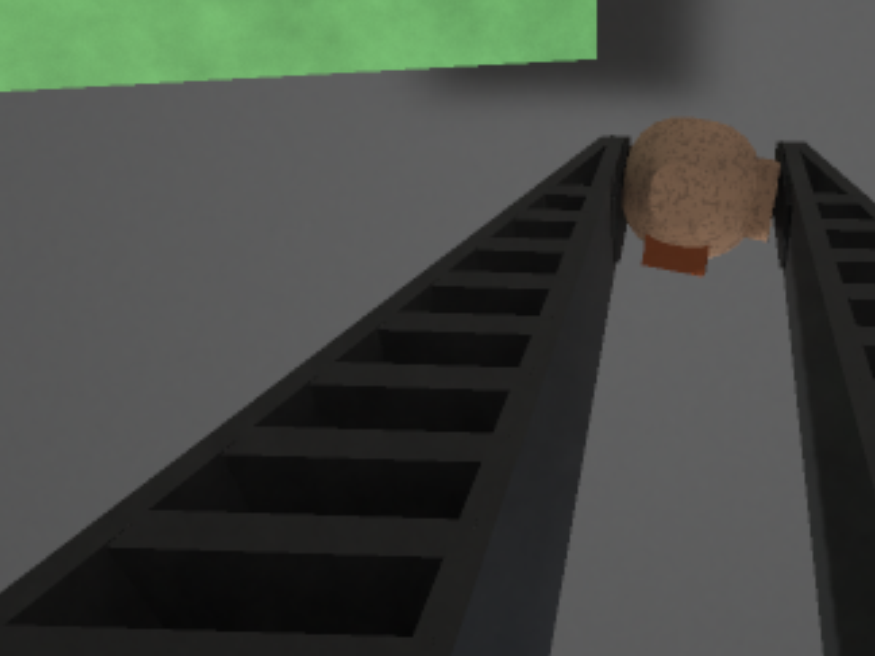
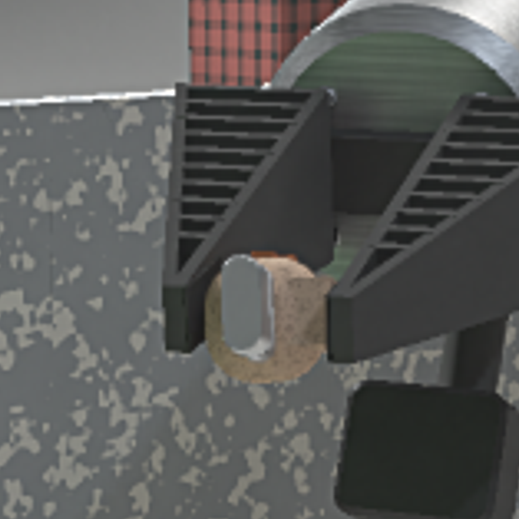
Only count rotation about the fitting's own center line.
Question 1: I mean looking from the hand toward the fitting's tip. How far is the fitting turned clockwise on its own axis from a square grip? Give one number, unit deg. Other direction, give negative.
7
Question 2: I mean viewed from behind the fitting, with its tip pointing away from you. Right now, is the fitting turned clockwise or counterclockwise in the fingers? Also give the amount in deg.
Clockwise, 7°
